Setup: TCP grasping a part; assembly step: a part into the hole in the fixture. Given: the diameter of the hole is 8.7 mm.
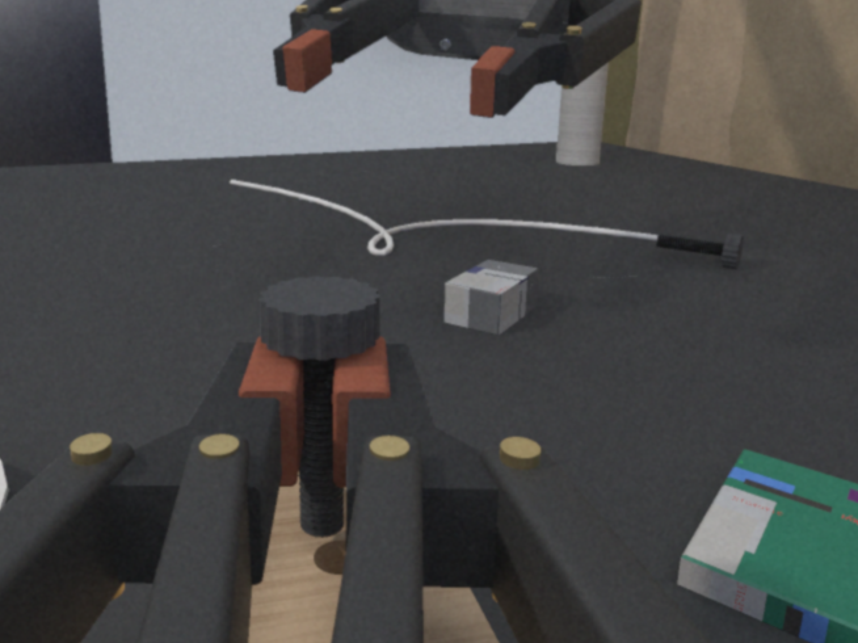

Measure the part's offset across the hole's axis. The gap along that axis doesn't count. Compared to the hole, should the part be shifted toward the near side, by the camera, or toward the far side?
Toward the near side, 2.8 mm.
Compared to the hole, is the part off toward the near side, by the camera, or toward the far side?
Toward the far side, 2.8 mm.
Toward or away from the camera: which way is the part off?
Away from the camera
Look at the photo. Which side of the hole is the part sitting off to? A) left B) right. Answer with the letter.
A
